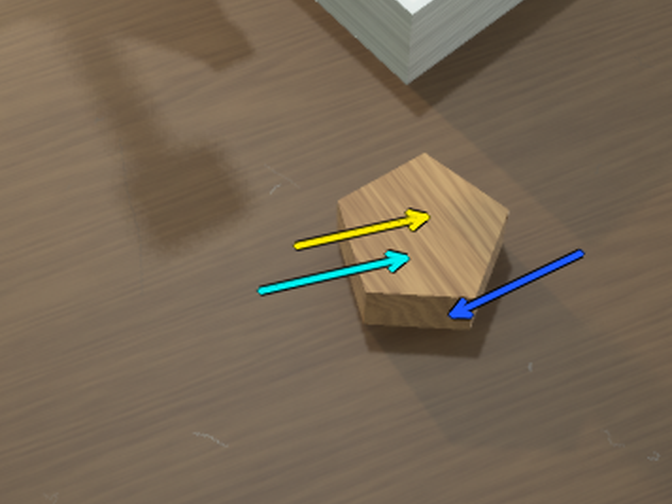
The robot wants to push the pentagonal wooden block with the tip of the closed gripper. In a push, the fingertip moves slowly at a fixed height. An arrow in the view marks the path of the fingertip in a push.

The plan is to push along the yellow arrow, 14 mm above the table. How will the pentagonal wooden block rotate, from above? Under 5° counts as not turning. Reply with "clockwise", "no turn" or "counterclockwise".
clockwise
